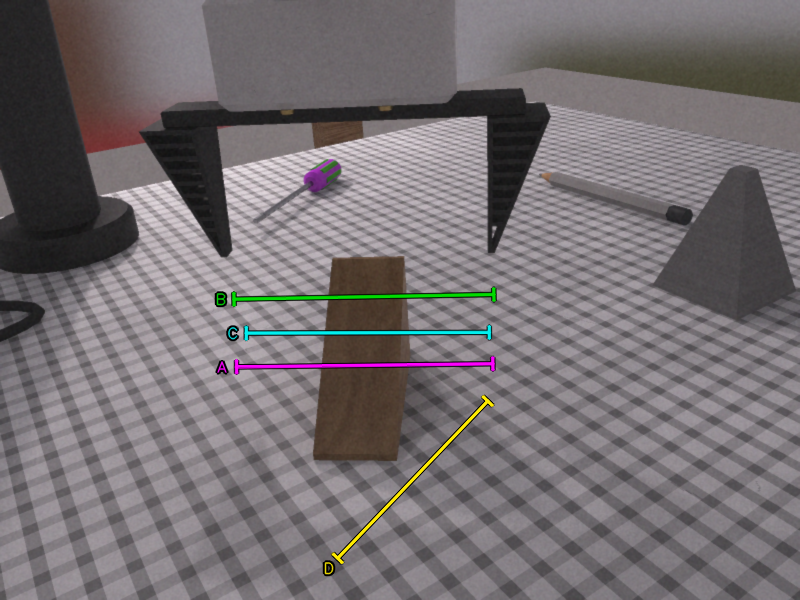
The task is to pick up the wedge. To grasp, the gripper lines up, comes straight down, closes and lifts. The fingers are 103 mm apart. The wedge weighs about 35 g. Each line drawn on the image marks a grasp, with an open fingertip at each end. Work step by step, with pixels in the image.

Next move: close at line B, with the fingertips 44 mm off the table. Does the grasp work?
Open fingertips: (234, 299) and (493, 294)
Way in: clear.
Between the pads: nothing. They close 9 mm short of it.
Answer: No.
